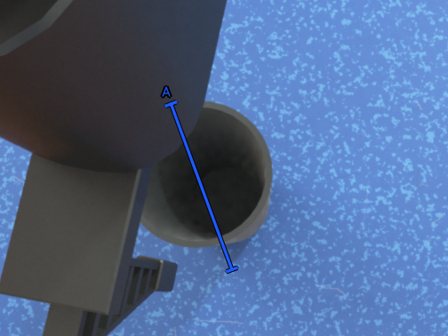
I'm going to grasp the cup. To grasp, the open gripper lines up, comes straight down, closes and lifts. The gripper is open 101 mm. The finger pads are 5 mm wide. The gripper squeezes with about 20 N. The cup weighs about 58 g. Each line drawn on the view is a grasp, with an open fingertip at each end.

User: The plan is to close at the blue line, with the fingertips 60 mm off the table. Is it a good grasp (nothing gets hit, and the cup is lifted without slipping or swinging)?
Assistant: Yes.
